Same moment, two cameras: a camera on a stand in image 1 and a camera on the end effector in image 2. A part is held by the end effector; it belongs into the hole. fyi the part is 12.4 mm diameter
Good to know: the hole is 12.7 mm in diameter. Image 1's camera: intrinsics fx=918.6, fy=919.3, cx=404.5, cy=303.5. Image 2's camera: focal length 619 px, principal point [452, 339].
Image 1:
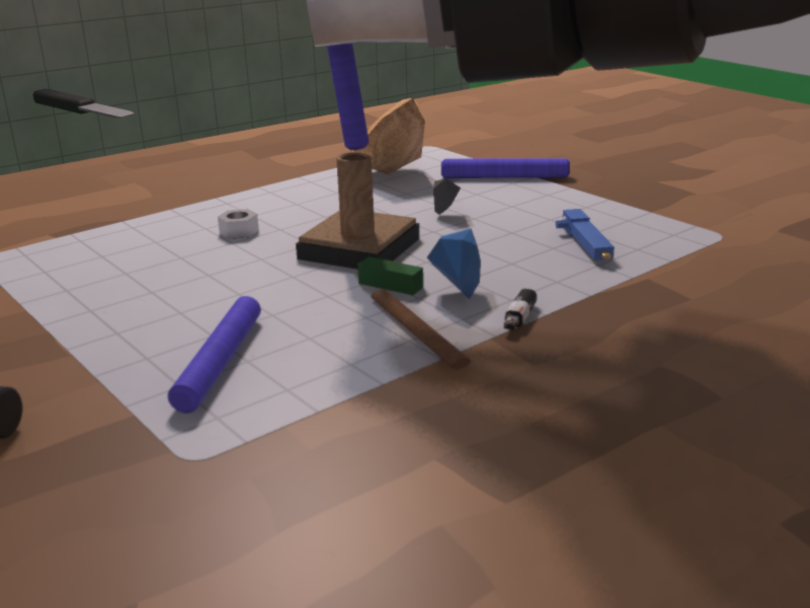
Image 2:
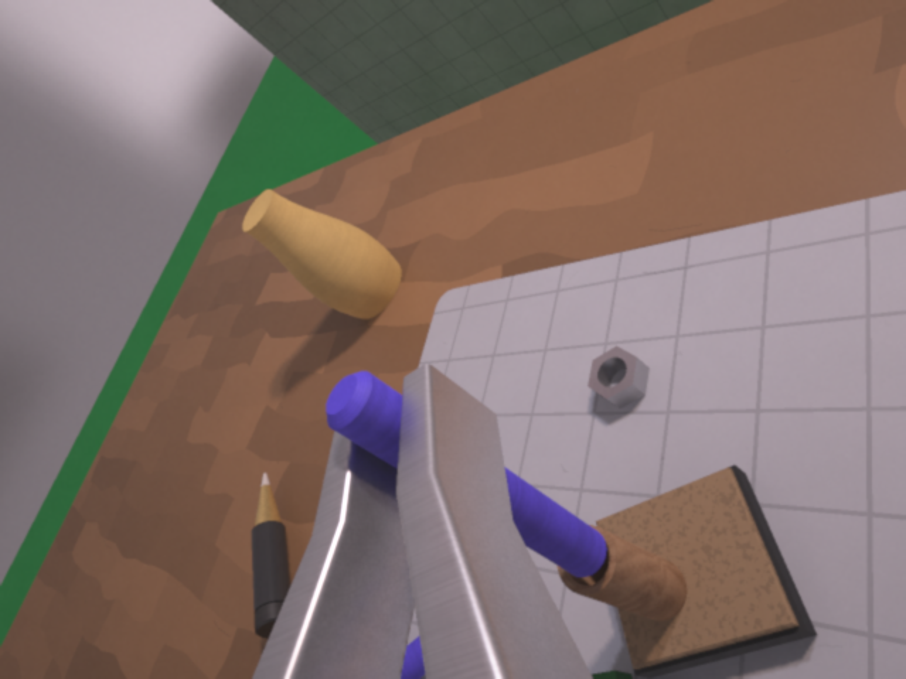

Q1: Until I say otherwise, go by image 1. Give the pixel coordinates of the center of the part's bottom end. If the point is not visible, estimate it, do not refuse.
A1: [357, 148]
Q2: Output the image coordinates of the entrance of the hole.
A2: [353, 156]
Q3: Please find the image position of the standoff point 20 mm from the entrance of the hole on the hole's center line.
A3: [351, 116]
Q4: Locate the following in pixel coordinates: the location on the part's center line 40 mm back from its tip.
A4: [343, 67]
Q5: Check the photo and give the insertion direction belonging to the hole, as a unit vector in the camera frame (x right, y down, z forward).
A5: [0.03, 0.90, 0.43]
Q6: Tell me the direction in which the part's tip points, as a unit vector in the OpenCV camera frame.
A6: [0.15, 0.92, 0.37]
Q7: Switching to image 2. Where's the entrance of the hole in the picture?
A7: [585, 559]
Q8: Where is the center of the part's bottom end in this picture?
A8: [589, 555]
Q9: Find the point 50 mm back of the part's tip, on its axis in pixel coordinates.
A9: [458, 470]
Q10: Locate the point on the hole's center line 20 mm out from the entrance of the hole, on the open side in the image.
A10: [541, 540]
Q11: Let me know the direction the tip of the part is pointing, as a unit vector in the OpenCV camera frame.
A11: [0.67, 0.54, 0.52]
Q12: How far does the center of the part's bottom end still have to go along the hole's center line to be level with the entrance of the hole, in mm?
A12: 3.4 mm
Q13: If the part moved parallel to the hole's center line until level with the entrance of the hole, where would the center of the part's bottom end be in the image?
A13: [596, 558]
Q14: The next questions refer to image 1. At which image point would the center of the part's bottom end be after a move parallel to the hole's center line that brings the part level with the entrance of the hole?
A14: [358, 154]
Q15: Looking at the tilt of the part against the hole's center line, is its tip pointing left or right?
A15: right
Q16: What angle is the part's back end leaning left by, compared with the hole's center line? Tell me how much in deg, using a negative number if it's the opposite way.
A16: 7
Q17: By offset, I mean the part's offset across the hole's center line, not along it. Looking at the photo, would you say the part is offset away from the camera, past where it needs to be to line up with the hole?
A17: Yes
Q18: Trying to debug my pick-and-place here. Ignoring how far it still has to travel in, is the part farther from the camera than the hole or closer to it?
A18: Farther
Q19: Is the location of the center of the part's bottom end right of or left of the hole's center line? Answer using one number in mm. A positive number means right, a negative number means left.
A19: 2.1
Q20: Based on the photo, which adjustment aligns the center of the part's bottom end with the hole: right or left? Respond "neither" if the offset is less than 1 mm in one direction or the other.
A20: left
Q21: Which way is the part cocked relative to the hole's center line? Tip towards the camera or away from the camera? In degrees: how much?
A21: towards, 4°
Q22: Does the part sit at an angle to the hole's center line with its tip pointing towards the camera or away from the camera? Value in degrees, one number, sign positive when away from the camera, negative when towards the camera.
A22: -4
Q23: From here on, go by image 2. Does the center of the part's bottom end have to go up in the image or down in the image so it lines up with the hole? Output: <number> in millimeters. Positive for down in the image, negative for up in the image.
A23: 1.2
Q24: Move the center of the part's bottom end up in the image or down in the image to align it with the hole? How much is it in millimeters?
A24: down, 1.2 mm
